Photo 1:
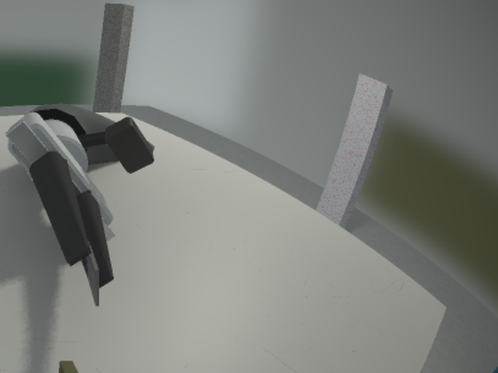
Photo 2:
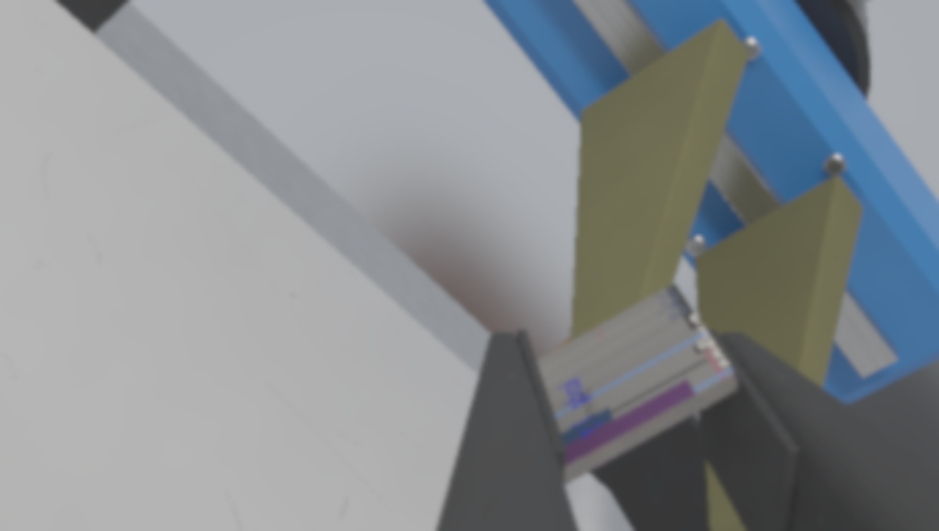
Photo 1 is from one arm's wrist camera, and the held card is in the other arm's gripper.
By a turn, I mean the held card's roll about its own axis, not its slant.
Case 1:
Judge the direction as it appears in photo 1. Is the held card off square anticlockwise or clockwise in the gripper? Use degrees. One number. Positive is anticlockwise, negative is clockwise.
-31.6
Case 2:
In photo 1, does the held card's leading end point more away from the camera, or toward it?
toward
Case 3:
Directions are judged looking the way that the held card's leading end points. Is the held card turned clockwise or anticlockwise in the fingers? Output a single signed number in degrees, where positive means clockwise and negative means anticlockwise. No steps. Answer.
-31.6
